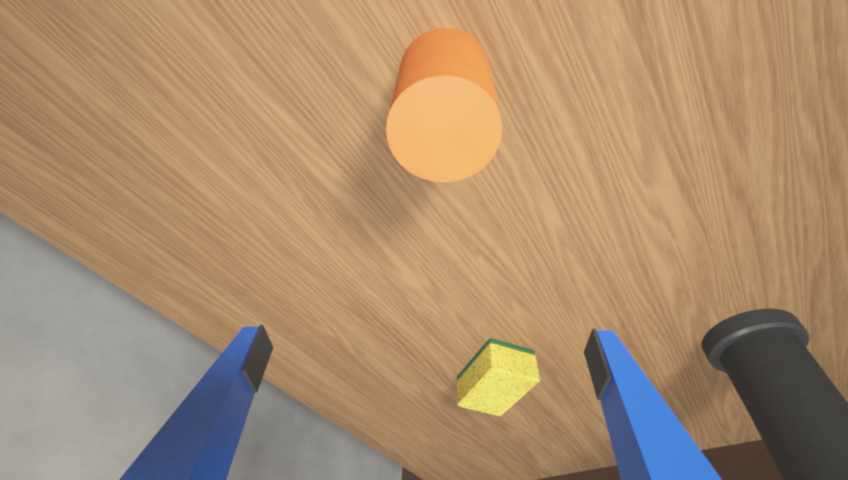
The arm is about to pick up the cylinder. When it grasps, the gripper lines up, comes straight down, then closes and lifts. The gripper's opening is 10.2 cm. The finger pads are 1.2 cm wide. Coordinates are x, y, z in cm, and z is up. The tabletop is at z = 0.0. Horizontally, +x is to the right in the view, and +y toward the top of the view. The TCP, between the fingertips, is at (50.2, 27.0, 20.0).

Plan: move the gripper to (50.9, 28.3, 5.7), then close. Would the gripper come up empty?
No.
